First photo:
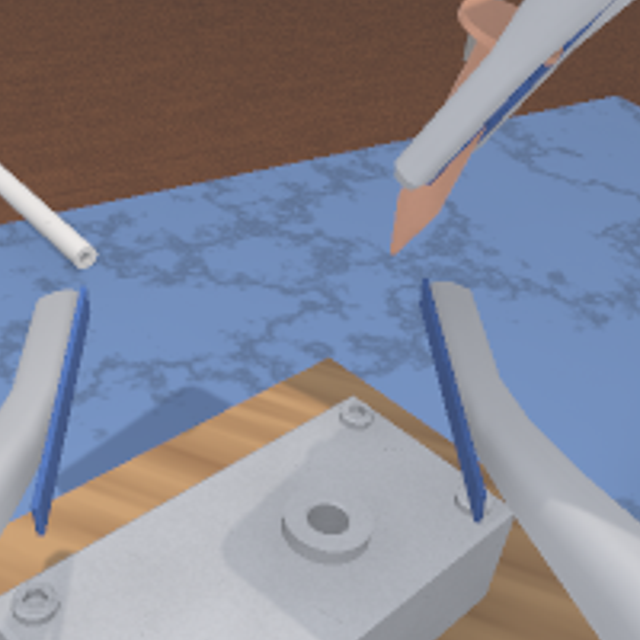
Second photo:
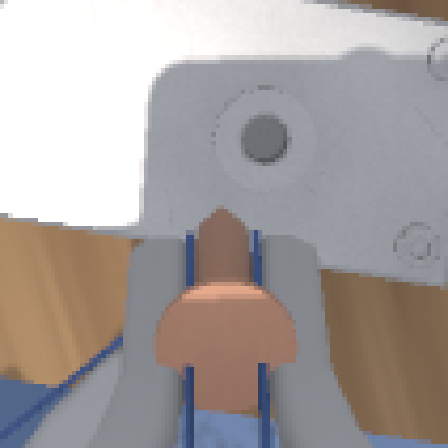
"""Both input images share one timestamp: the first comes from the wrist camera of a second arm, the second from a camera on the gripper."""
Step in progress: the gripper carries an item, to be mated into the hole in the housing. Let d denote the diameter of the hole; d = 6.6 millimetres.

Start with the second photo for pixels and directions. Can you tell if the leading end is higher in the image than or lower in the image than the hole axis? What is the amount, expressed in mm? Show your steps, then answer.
Leading end at (221, 210), hole at (265, 140)
Gap along the axis ≈ 53.8 mm
Pushed straight in, it lands at (220, 168)
Its miss has a component of 28.7 px down in the image
Scale that way ≈ 7.13 px/mm
Offset = 28.7 / 7.13 = 4.0 mm
=> lower, 4.0 mm

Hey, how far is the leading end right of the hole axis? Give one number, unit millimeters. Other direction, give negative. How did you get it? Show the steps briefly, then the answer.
Leading end at (221, 210), hole at (265, 140)
Gap along the axis ≈ 53.8 mm
Pushed straight in, it lands at (220, 168)
Its miss has a component of 45.3 px left
Scale that way ≈ 7.08 px/mm
Offset = 45.3 / 7.08 = 6.4 mm
=> -6.4

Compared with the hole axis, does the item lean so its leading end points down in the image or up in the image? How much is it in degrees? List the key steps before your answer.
Leading end at (221, 210)
30 mm back along its center line: (225, 342)
If it were straight, that would be at (222, 252)
The difference has a component of 92.3 px down in the image
At about 12.67 px/mm, that's 92.3 / 12.67 = 7.3 mm
Its rear end leans asin(7.3 / 30) = 14° that way, so its leading end points up in the image
=> up, 14 degrees
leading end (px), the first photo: (392, 252)
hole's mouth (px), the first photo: (328, 516)
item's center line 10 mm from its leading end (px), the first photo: (426, 188)
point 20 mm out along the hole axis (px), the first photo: (348, 422)
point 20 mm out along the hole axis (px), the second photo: (271, 148)
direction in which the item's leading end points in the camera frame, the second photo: [-0.04, -0.40, 0.92]
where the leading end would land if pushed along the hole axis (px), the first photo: (327, 552)

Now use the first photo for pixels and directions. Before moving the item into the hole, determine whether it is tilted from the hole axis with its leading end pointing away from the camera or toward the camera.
away

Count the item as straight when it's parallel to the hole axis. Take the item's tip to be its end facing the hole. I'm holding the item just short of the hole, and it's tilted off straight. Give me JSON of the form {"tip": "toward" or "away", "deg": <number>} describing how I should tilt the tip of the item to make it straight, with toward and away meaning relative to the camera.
{"tip": "toward", "deg": 6}
